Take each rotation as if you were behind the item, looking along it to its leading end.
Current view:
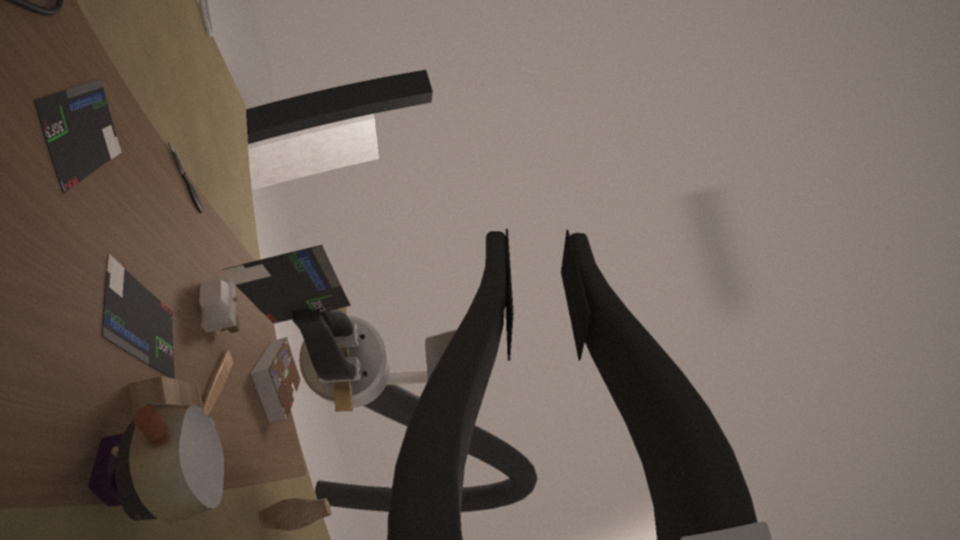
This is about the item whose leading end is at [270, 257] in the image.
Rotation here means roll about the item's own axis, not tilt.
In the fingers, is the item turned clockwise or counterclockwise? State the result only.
clockwise
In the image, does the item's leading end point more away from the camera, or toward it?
toward
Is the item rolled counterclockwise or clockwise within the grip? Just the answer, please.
clockwise
